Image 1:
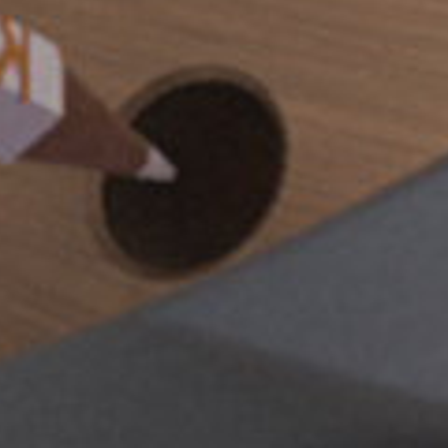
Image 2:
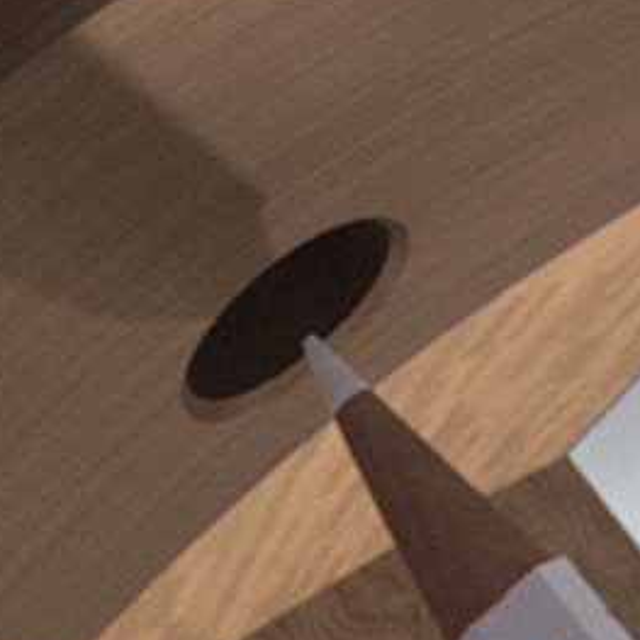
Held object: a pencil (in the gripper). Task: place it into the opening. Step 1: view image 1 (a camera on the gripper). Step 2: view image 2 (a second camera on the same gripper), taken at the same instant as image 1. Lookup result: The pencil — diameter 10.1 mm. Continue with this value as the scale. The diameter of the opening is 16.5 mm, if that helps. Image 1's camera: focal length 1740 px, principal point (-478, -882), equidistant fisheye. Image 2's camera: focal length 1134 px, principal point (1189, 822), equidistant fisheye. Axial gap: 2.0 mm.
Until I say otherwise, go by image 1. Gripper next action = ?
It's lined up and straight, so guide it straight in.
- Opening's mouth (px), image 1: (183, 171)
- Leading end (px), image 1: (169, 173)
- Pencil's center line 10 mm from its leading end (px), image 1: (104, 143)
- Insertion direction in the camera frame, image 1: [0.71, 0.62, 0.33]
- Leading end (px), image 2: (308, 340)
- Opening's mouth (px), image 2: (296, 322)
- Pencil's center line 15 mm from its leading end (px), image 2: (430, 511)
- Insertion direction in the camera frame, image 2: [-0.56, -0.73, -0.39]
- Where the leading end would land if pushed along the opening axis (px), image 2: (294, 319)
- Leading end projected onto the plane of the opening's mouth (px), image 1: (181, 179)
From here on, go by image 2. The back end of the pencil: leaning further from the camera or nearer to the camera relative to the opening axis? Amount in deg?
0°
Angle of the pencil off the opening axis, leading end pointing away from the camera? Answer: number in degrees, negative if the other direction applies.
0
